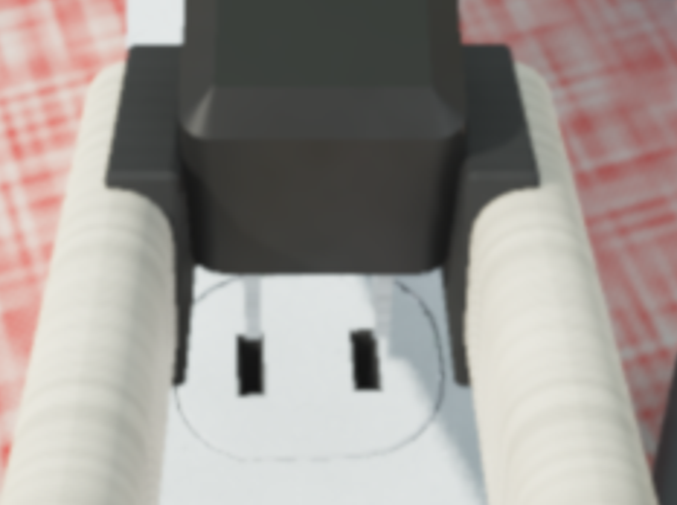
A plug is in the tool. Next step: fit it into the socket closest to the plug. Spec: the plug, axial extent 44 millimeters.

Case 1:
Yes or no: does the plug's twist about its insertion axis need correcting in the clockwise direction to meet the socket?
No

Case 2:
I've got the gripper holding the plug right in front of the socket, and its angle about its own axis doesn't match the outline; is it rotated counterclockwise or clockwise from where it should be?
It's rotated 3° clockwise from where it should be.

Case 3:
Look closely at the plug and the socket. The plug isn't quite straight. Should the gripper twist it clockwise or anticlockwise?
anticlockwise

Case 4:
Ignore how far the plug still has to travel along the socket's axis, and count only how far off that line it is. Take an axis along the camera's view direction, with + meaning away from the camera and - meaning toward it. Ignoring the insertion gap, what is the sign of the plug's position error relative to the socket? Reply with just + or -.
-

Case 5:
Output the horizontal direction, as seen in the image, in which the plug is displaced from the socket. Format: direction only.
right
